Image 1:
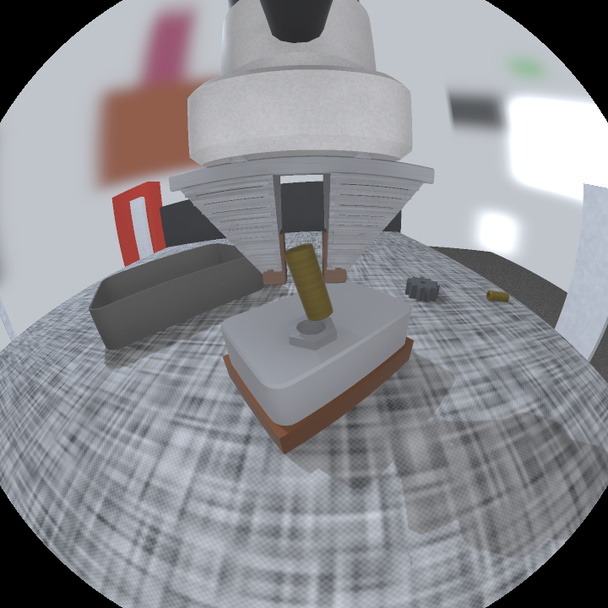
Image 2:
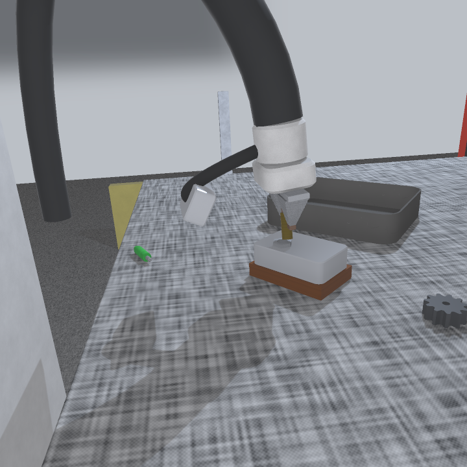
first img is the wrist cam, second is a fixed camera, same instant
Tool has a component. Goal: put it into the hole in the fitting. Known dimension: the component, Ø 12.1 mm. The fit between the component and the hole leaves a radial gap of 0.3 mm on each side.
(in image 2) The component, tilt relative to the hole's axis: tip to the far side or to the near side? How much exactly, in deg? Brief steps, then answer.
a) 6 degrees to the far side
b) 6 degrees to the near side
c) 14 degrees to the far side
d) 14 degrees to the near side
If it were straight, the component would be seen about 69° from end-on
It's seen about 83° from end-on
Its top leans 83 - 69 = 14° to the far side, so its tip points to the near side
Answer: d
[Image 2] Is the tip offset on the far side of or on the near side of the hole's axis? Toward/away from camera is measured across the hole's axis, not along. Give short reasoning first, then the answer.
Image 2: tip at [287, 238], hole at [282, 241]
Image 1: tip at [320, 313], hole at [311, 326]
Let g be the gap along the axis, d the offset away from image 2's camera, and s the offset to the right in image 2
s ≈ 5.8 mm
In image 2 it looks 2.5 mm out along the axis: 0.93 g + 0.37 d = 2.5
In image 1 it looks 4.2 mm across the axis (right is positive): -0.96 d + 0.3 s = 4.2
Solving: g = 3.7 mm, d = -2.6 mm
Answer: Near side
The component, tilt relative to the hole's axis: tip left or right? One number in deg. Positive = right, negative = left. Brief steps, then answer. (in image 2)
Tip at [287, 238]
20 mm back along its center line: [286, 221]
If it were straight, that would be at [287, 222]
The difference has a component of 1.3 px left
At about 0.9 px/mm, that's 1.3 / 0.9 = 1.4 mm
Its top leans asin(1.4 / 20) = 4° that way, so its tip points right
Answer: 4
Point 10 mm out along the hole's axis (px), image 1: [310, 305]
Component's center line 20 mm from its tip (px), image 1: [306, 271]
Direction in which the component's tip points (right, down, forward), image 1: [0.31, 0.85, 0.41]
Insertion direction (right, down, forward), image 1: [0.06, 0.90, 0.44]
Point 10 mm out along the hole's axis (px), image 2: [282, 233]
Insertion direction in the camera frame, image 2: [0.05, 0.94, 0.35]
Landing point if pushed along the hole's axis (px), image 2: [287, 242]
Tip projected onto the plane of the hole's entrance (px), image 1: [320, 320]
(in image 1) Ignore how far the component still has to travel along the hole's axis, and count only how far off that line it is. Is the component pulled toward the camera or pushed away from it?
pushed
